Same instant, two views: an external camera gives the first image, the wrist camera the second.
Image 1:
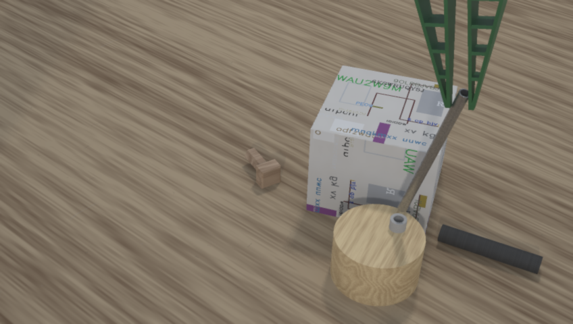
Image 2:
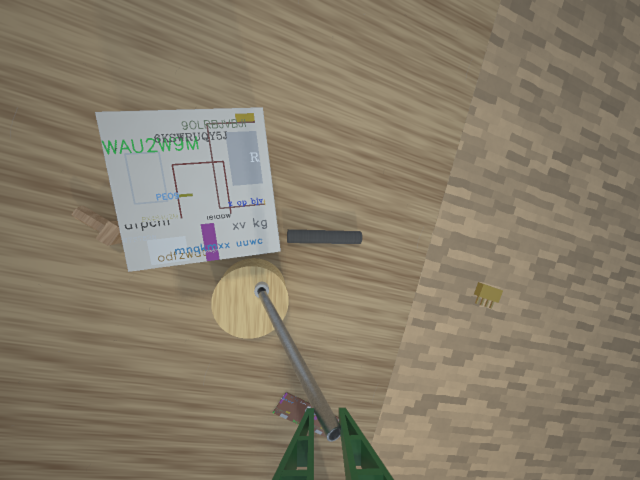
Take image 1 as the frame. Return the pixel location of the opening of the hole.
(398, 218)

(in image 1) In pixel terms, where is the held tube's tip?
(402, 208)

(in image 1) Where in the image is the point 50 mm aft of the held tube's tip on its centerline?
(423, 169)

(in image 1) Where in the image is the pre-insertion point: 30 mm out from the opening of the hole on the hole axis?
(403, 188)

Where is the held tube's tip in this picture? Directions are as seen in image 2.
(262, 294)

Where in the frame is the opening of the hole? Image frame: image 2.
(261, 291)

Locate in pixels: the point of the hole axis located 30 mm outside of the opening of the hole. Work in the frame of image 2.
(260, 303)

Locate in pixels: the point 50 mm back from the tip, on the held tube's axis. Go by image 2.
(279, 327)

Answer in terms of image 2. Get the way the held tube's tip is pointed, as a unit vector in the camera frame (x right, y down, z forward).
[-0.43, -0.27, 0.86]

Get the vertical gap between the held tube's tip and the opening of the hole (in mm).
11 mm

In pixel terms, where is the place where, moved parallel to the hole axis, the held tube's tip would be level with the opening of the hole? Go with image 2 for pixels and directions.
(263, 291)

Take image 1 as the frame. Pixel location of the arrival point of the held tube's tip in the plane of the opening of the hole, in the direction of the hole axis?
(400, 218)

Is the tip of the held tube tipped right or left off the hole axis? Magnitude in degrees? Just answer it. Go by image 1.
Left, 12°

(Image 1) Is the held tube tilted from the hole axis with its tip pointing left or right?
Left

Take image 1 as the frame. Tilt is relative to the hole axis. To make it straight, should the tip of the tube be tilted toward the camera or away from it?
The tip should be tilted 12° toward the camera.

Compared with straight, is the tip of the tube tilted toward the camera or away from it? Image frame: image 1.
The tip is tilted 12° away from the camera.

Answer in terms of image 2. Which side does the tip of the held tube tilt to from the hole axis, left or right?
Left

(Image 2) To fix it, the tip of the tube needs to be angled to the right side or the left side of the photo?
It needs to be angled to the right side.
